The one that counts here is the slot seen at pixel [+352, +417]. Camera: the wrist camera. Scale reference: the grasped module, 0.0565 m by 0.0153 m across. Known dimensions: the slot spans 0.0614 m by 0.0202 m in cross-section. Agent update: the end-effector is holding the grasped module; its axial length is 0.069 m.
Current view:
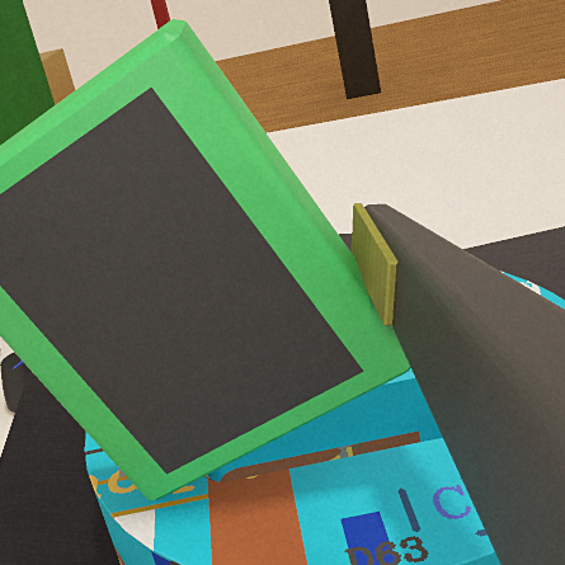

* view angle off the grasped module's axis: 58°
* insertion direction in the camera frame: [0.25, 0.91, 0.33]

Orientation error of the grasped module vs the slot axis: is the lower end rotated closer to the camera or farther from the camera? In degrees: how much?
0°

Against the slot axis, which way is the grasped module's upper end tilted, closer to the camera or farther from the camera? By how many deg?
0°

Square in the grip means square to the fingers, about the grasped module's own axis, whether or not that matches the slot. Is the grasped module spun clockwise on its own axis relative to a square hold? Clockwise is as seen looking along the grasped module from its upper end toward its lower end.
yes
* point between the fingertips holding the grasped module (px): (143, 237)
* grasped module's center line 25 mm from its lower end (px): (196, 319)

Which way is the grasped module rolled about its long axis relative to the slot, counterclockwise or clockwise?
clockwise

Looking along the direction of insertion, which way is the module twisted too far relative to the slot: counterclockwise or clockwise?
clockwise
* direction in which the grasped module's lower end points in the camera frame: [0.59, 0.76, 0.26]

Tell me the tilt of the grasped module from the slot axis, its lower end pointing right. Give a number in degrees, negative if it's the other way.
22
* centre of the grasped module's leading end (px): (275, 416)
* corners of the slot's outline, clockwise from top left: (202, 418), (487, 358), (528, 416), (205, 482)
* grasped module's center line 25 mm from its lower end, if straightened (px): (246, 299)
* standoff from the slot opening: 11.5 mm

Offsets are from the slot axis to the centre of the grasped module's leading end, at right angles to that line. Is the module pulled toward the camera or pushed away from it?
pulled

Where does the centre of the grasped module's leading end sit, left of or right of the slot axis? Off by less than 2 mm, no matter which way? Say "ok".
left

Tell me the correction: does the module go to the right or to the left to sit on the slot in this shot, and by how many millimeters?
To the right, 14.3 millimeters
